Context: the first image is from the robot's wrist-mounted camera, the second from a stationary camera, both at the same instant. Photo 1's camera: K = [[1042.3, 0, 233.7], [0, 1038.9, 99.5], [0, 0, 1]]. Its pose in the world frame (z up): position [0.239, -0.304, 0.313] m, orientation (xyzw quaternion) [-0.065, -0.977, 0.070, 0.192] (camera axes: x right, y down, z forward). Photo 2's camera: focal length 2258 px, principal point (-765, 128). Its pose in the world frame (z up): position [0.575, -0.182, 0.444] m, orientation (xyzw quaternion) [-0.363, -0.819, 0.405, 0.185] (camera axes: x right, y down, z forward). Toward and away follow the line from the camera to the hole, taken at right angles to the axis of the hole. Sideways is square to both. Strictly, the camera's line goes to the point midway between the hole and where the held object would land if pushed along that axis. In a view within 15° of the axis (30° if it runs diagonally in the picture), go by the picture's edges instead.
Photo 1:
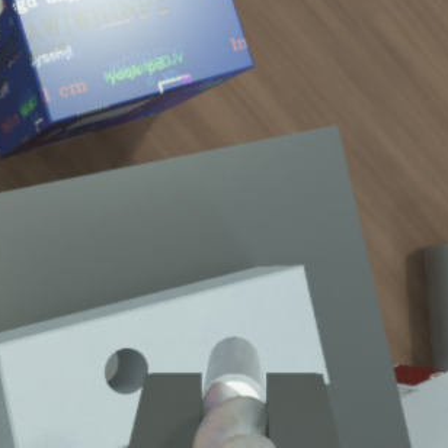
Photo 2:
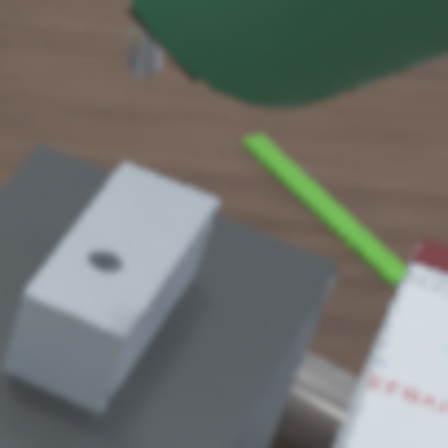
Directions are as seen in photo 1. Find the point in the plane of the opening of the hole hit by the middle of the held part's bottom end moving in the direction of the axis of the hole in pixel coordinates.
(130, 342)
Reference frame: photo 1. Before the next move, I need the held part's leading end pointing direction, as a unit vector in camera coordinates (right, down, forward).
[0.00, 0.12, 0.99]
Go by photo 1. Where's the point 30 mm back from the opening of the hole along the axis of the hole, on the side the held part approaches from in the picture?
(187, 388)
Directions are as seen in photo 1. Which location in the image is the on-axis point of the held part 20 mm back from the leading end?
(234, 387)
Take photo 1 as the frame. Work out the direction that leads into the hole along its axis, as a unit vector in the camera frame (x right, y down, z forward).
[-0.37, 0.16, 0.92]
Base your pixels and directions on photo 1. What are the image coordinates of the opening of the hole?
(126, 371)
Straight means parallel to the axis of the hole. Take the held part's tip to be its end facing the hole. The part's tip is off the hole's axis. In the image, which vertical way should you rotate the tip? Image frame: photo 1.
Down
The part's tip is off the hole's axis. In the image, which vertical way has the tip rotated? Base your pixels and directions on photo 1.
Up
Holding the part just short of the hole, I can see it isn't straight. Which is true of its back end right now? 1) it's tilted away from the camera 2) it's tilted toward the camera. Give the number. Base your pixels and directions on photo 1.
2
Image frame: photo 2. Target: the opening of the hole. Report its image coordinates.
(105, 261)
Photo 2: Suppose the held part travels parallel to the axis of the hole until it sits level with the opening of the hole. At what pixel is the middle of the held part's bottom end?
(88, 248)
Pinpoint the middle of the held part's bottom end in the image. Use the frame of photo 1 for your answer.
(234, 361)
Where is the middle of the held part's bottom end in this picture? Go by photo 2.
(144, 66)
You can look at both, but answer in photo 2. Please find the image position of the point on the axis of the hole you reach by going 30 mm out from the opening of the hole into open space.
(142, 143)
